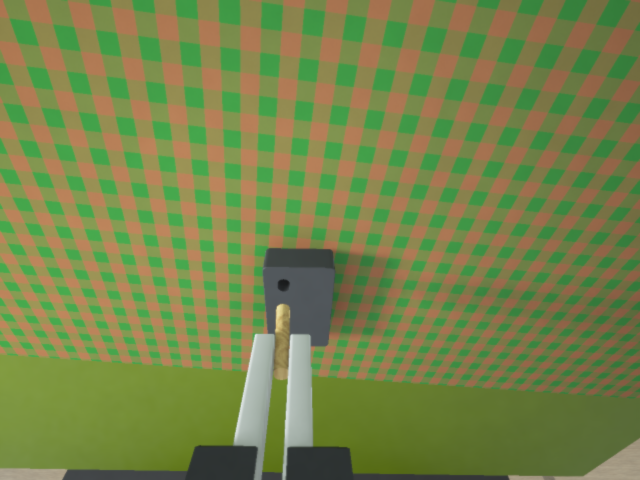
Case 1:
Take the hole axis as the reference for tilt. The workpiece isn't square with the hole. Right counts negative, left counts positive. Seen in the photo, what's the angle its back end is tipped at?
-2°
